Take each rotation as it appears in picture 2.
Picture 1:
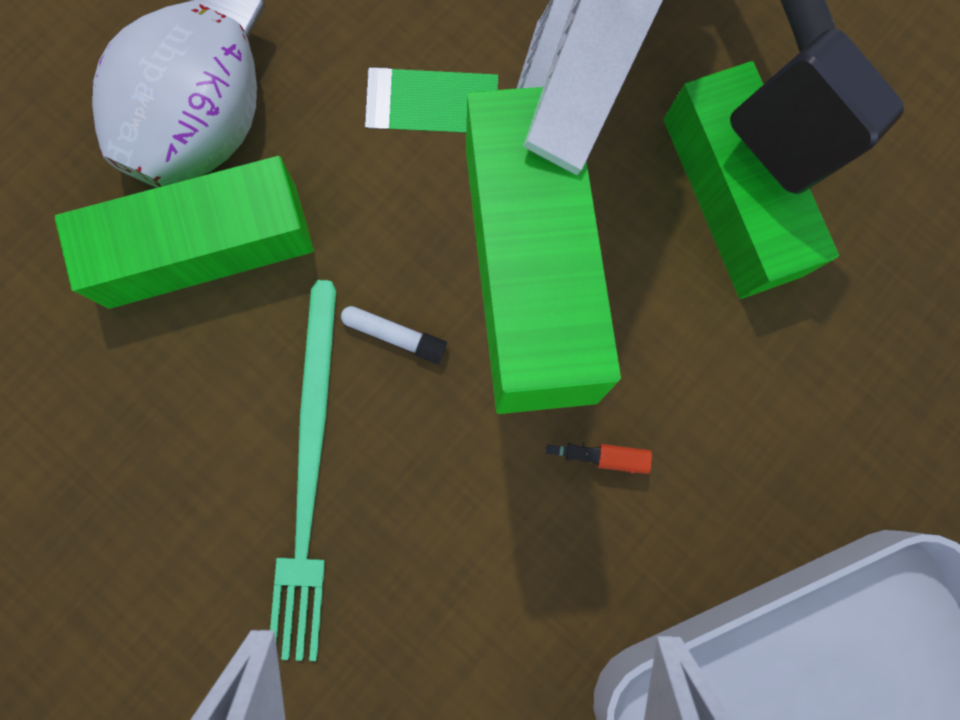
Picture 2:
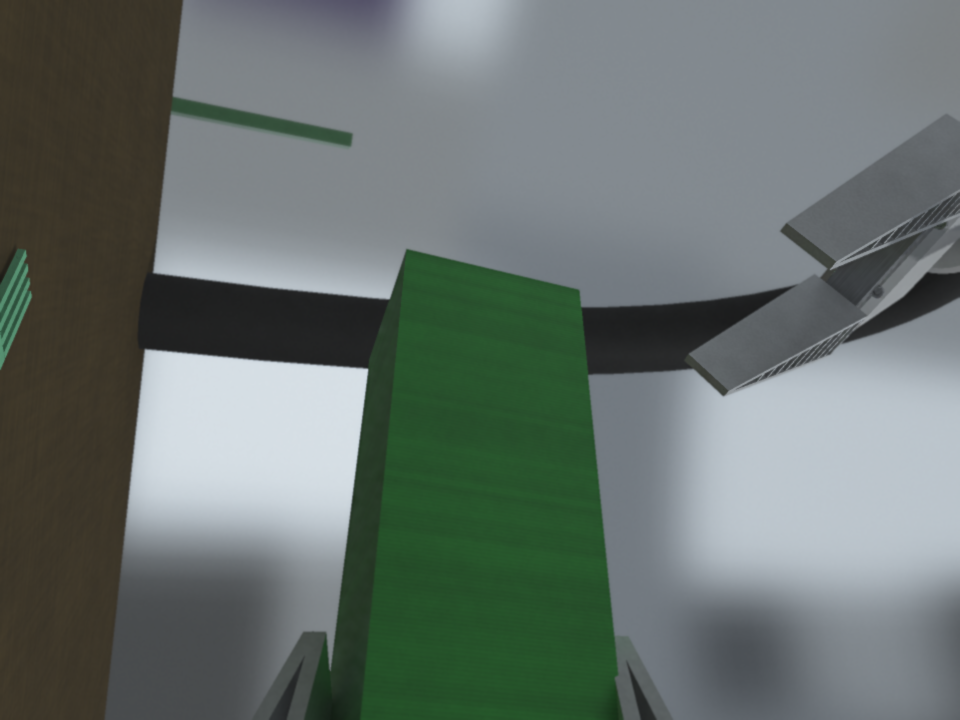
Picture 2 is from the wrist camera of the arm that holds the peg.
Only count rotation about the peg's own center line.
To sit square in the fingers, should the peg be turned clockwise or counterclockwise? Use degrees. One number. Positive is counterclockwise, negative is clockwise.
16.7
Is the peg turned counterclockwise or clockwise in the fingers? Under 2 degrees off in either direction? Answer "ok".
Clockwise
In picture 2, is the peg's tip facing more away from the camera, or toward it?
Away
